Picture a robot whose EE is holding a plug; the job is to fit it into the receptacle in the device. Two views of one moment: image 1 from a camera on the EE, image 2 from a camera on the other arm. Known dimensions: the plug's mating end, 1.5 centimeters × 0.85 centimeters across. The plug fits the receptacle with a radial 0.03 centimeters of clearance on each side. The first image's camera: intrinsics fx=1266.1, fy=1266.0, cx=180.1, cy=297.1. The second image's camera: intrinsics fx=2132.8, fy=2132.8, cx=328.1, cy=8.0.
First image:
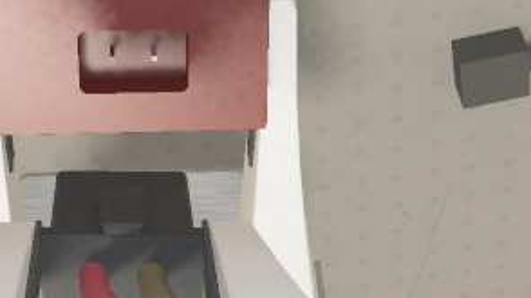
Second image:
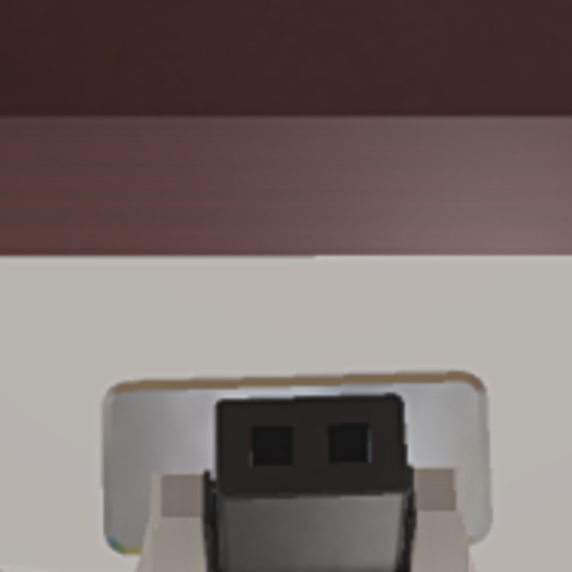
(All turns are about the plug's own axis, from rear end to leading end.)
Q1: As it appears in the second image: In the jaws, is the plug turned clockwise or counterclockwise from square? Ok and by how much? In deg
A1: counterclockwise, 1 deg
